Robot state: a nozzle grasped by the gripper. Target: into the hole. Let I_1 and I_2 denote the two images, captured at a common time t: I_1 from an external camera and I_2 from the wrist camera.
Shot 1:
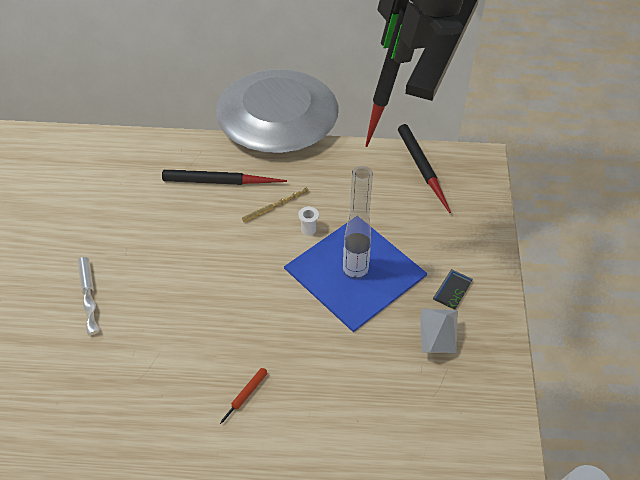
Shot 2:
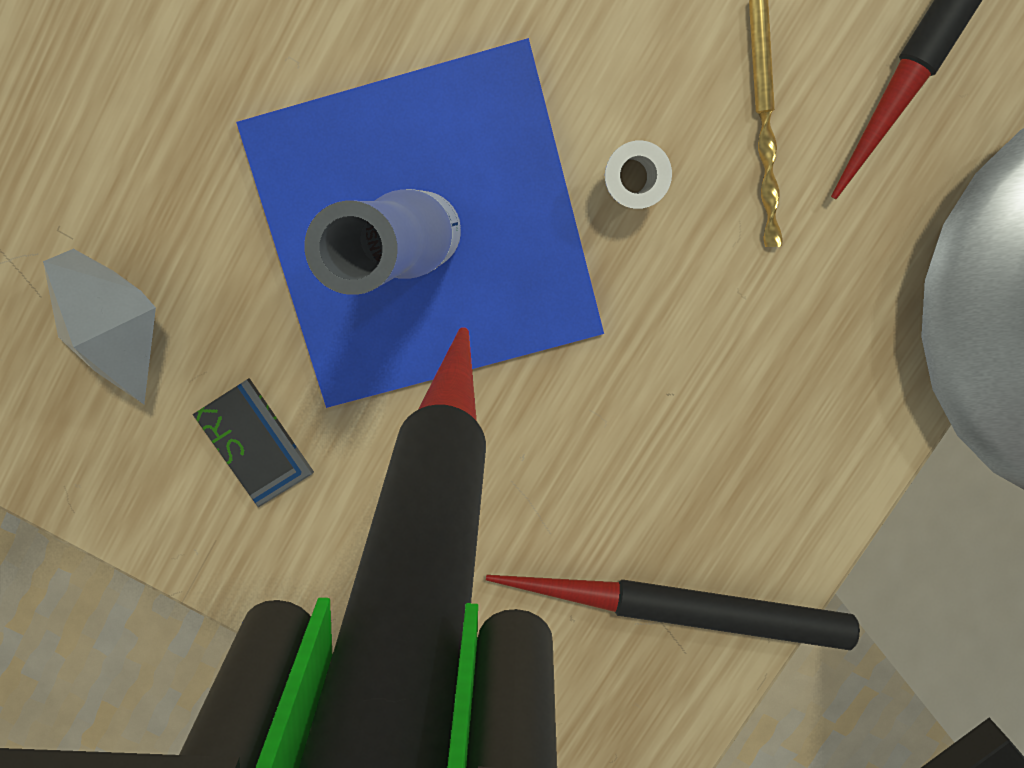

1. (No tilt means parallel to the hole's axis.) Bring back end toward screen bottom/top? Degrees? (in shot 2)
Toward screen top, 12°
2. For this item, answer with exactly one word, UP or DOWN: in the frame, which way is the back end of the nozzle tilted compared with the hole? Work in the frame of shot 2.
DOWN
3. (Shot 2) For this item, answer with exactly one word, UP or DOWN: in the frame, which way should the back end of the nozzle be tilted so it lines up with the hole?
UP
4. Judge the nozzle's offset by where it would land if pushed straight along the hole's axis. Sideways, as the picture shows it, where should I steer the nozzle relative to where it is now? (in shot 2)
Further left
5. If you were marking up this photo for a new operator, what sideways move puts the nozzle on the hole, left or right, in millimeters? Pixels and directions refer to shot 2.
Left, 20 mm
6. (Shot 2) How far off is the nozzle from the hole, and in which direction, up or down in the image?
14 mm down
